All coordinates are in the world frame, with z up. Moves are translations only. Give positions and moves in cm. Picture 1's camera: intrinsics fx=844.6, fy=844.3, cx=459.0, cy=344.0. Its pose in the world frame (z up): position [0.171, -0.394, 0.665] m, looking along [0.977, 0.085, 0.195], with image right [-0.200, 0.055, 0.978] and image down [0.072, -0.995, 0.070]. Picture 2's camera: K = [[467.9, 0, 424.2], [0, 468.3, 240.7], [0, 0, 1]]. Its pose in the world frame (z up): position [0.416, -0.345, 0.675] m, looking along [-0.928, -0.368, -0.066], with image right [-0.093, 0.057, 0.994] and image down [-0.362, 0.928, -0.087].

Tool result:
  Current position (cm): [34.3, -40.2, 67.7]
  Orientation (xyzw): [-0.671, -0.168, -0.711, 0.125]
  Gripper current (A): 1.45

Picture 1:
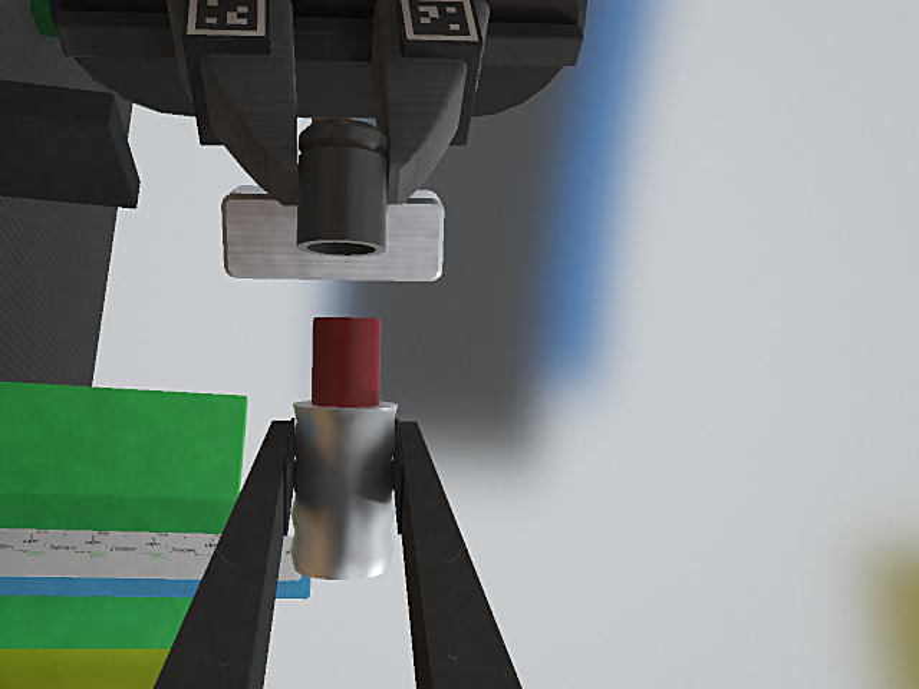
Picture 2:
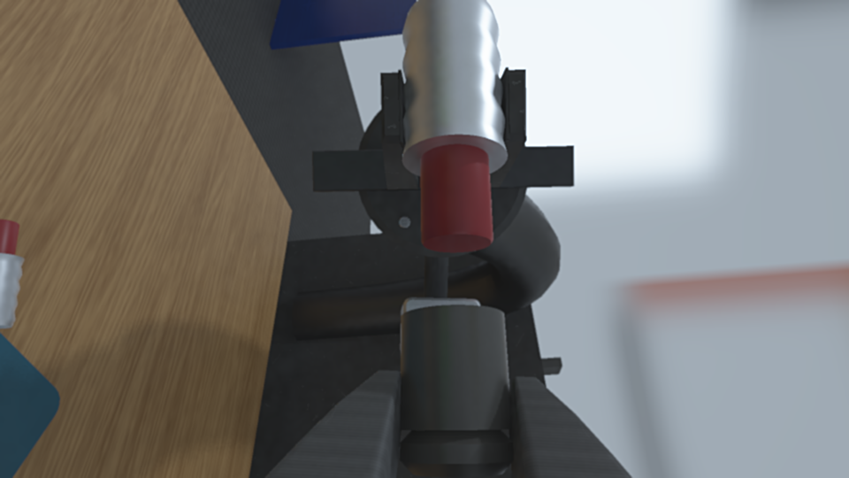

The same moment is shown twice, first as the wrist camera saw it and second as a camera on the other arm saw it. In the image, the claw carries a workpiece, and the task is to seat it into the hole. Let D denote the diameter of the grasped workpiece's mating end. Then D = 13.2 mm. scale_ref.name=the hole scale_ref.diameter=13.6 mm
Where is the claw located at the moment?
[34.3, -40.2, 67.7]
